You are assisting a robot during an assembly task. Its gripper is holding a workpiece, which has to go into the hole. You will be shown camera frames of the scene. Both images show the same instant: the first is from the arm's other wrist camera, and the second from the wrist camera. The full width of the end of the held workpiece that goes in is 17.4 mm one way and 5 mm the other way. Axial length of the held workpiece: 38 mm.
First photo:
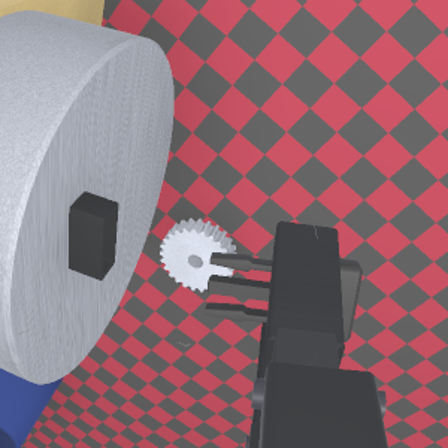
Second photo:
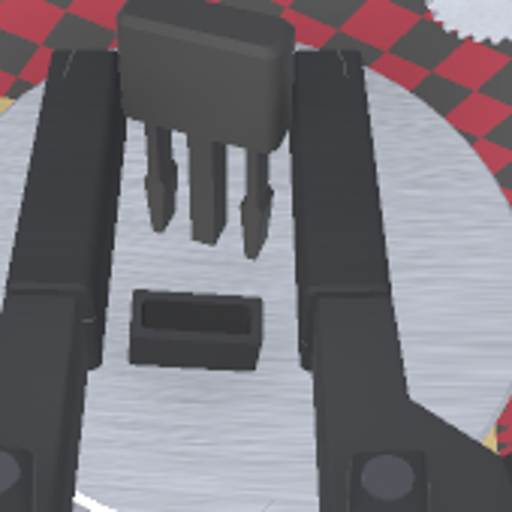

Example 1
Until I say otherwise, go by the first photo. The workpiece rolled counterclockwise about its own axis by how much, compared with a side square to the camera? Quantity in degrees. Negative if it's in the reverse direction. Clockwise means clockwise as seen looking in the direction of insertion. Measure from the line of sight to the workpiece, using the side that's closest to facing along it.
21

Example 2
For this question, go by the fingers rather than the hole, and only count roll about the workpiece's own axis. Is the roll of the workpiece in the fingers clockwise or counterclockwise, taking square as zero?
Clockwise

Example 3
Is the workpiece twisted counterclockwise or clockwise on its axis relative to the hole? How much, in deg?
Clockwise, 20°

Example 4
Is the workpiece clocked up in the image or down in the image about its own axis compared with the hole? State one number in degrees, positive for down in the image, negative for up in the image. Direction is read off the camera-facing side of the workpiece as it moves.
-20

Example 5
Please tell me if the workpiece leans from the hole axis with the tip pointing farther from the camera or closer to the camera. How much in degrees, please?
Closer, 3°

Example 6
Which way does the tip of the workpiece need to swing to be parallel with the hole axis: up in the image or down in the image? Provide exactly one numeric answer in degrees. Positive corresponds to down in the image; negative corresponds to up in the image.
-11

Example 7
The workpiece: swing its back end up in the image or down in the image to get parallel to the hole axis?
Down

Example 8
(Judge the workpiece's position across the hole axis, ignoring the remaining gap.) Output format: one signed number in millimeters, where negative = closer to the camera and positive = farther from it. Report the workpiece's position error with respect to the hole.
-2.0

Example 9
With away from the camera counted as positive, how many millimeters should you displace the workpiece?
2.0 mm
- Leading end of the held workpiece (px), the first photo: (208, 283)
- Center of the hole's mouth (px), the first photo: (109, 242)
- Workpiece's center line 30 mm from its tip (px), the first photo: (324, 298)
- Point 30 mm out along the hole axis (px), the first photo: (213, 278)
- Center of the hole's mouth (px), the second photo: (197, 316)
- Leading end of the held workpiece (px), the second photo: (209, 233)
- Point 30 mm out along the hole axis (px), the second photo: (211, 216)
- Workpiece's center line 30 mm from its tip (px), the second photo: (205, 69)
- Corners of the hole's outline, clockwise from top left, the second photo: (142, 298), (252, 305), (252, 334), (140, 328)
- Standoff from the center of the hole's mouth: 29.3 mm
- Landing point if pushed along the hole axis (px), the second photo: (195, 330)
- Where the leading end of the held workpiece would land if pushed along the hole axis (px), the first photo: (105, 247)
